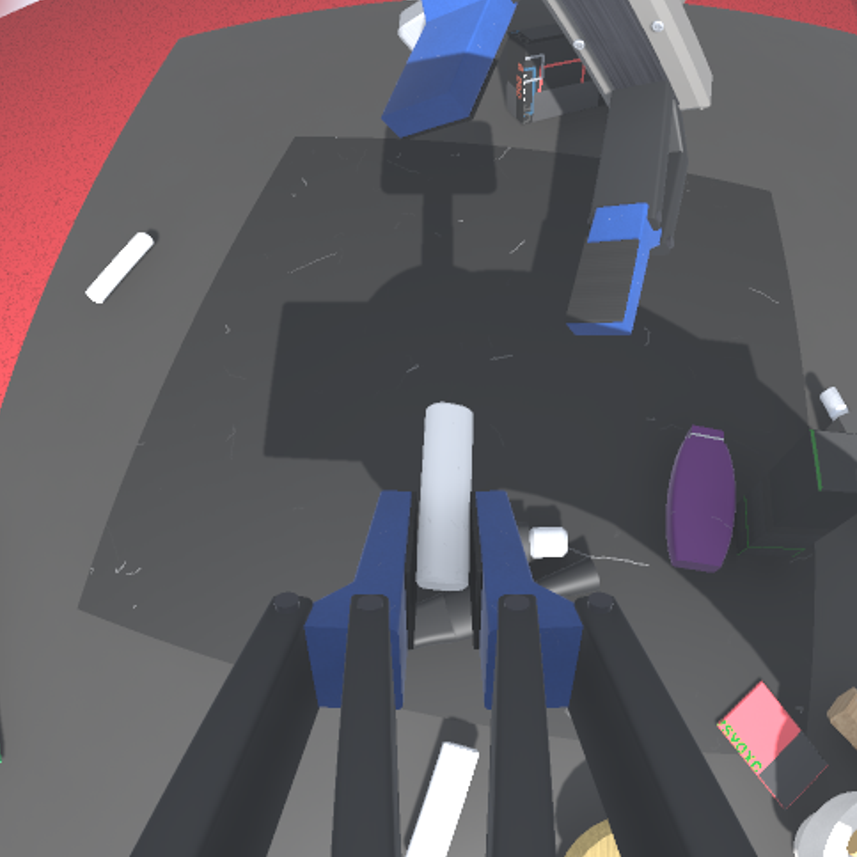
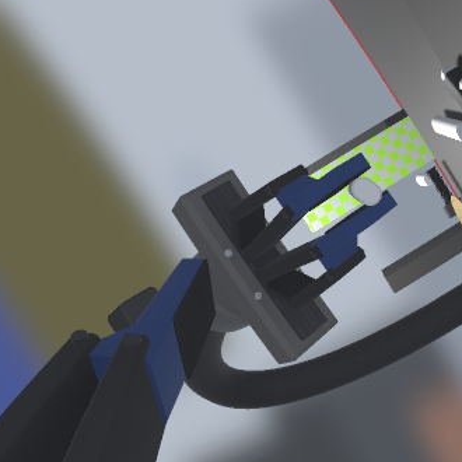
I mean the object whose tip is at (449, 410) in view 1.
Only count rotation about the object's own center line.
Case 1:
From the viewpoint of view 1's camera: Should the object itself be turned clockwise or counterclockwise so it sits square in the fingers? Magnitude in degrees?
17° counterclockwise
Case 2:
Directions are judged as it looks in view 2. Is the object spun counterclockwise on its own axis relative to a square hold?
Yes
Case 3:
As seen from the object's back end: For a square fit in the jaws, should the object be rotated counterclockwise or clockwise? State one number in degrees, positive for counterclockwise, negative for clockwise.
17
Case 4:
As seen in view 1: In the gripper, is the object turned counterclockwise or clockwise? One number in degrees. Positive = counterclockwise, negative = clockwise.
-17
